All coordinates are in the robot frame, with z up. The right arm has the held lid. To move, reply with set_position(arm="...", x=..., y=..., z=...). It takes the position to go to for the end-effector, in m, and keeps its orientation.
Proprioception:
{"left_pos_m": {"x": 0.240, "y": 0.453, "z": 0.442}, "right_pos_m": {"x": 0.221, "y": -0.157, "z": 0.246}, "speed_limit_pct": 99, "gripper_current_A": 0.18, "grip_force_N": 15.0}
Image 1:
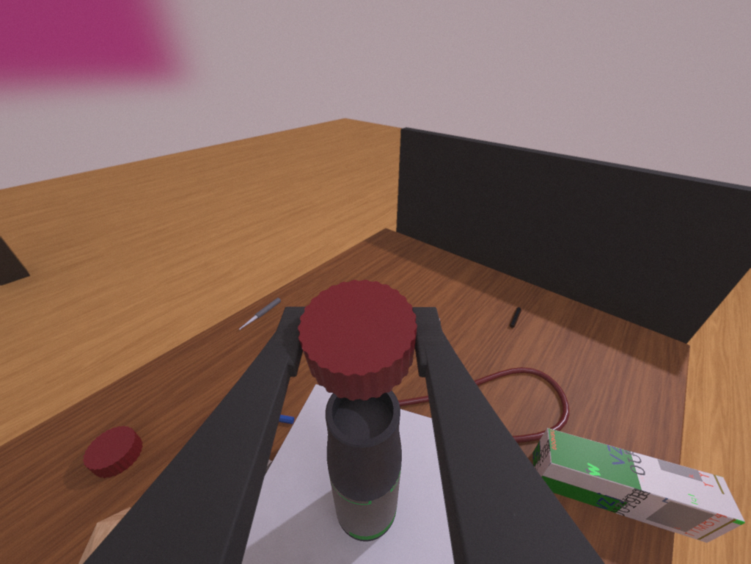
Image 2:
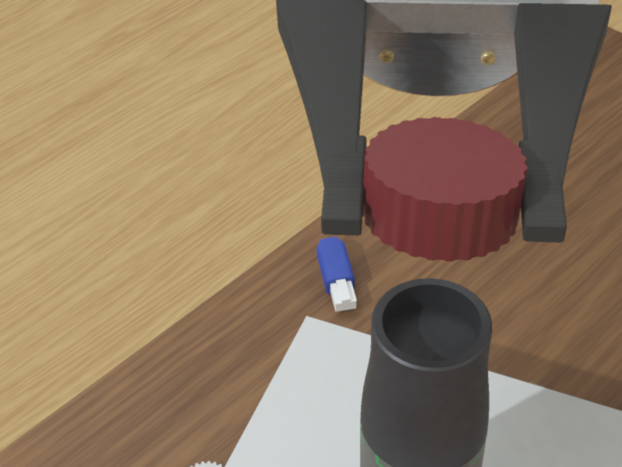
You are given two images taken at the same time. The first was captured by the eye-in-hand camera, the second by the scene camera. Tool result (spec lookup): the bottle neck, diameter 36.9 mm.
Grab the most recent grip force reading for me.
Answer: 15.0 N

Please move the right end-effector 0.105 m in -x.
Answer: set_position(arm="right", x=0.116, y=-0.157, z=0.246)

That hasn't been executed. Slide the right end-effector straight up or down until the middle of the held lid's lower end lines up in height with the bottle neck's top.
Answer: set_position(arm="right", x=0.221, y=-0.157, z=0.201)
